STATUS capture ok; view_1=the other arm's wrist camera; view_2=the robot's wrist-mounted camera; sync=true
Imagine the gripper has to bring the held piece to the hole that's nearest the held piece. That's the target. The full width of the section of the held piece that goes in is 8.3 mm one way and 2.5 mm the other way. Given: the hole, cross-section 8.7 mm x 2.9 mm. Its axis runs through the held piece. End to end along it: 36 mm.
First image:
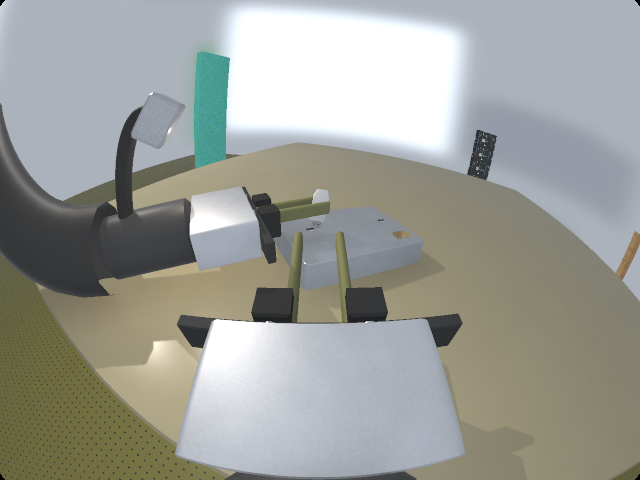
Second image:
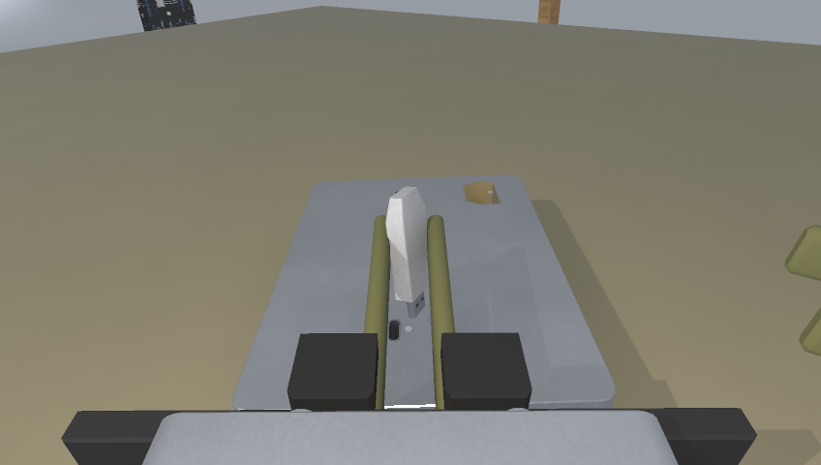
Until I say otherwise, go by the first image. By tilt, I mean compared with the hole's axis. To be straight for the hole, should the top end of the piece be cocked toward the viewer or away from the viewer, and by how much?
Toward the viewer, 6.7°

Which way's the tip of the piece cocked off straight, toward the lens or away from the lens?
Toward

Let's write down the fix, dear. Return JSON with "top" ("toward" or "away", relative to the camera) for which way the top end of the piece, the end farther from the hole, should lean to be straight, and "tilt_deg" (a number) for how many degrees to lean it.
{"top": "toward", "tilt_deg": 6.7}

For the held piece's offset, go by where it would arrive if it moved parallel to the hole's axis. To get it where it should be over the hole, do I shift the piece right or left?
left

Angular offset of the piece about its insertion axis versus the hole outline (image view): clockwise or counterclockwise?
clockwise

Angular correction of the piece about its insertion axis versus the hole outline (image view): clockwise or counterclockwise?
counterclockwise

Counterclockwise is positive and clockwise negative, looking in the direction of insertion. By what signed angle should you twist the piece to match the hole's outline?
+25.1°

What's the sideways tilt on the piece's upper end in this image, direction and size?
Right, 5.3°

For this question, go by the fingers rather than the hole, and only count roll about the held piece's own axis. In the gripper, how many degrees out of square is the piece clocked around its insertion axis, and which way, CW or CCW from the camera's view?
25.7° CW

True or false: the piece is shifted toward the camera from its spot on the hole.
True
